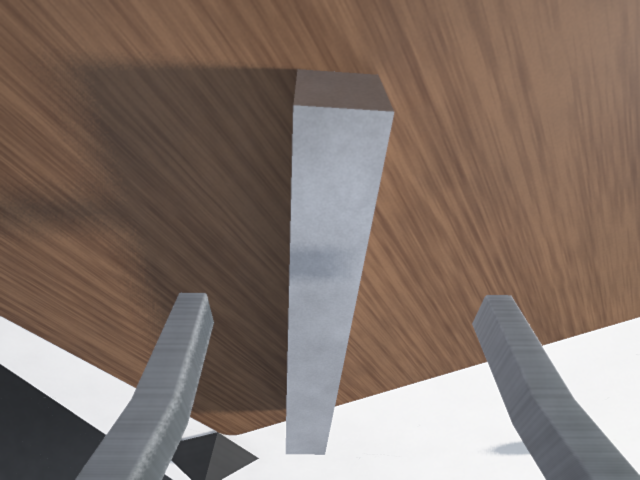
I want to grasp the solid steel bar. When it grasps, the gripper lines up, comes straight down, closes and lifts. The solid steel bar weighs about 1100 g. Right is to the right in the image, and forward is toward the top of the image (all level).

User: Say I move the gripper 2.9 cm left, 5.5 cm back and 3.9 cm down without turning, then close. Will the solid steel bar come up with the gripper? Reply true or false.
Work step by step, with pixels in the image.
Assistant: Open fingertips: [187, 319] and [354, 320]
Their height above the table: 0.9 cm
Way in: clear.
The fingers overlap it by 2.0 cm from their tips.
Width at the pads: 2.4 cm
Once gripped, the pads press on it head-on.
Weight: about 1100 g
Center of mass: [316, 328], 0.1 cm horizontally from the middle of where it's gripped
The pads can hold that.
Answer: true

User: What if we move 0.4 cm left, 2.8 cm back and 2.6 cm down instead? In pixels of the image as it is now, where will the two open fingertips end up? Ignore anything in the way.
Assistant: [229, 301] and [426, 302]

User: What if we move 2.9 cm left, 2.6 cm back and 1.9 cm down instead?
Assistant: [156, 315] and [365, 316]

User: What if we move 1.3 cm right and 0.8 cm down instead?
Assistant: [258, 287] and [510, 289]
